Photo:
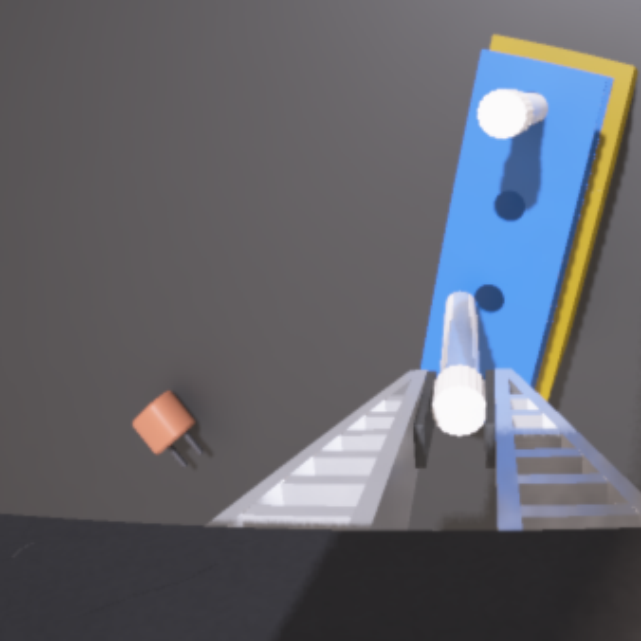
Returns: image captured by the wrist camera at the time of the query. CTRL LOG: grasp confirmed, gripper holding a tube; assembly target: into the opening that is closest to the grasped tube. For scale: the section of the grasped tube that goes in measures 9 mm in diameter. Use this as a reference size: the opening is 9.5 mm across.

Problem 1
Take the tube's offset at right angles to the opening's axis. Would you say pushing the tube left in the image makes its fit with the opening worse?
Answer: Yes
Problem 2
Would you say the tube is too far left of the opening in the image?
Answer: Yes
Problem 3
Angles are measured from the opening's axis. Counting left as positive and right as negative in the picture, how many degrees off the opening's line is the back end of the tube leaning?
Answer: -15°
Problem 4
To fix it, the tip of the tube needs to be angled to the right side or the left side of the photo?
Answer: It needs to be angled to the right side.
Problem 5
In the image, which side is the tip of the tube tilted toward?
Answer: Left
